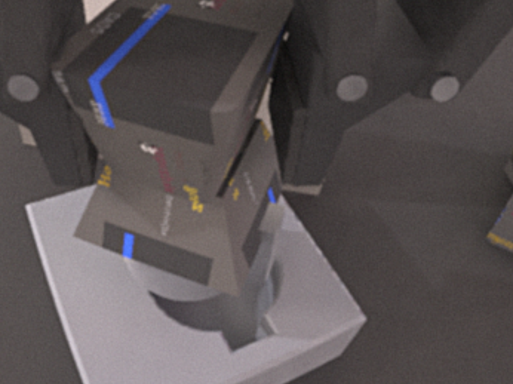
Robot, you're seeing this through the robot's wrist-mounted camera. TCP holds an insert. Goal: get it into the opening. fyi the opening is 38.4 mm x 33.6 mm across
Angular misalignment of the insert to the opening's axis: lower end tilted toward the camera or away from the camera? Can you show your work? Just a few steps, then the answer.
If it were straight, the insert would be seen about 32° from end-on
It's seen about 36° from end-on
Its top leans 36 - 32 = 4° away from the camera, so its lower end points toward the camera
Answer: toward
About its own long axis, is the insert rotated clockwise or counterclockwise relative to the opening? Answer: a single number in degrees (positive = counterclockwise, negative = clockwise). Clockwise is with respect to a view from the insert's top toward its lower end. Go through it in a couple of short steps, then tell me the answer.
Across its lower end, its midline runs from (125, 227) to (255, 271)
Matched to the opening, that would run from (161, 201) to (219, 304)
So it's rolled about 43° counterclockwise
Answer: +43
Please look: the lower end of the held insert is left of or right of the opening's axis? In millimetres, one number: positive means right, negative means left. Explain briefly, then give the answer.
Lower end at (188, 249), opening at (214, 269)
Gap along the axis ≈ 9.2 mm
Pushed straight in, it lands at (186, 268)
Its miss has a component of 27.0 px left
Scale that way ≈ 4.02 px/mm
Offset = 27.0 / 4.02 = 6.7 mm
Answer: -6.7
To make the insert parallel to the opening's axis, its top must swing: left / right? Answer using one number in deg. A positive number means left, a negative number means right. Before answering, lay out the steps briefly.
Lower end at (188, 249)
50 mm back along its center line: (188, 72)
If it were straight, that would be at (198, 86)
The difference has a component of 11.7 px left
At about 5.96 px/mm, that's 11.7 / 5.96 = 2.0 mm
Its top leans asin(2.0 / 50) = 2° that way, so its lower end points right
Answer: -2
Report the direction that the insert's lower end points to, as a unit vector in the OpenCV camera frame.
[0.00, 0.78, 0.63]
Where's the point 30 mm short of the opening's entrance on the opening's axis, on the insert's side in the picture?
(224, 196)
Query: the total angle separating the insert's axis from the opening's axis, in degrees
5°
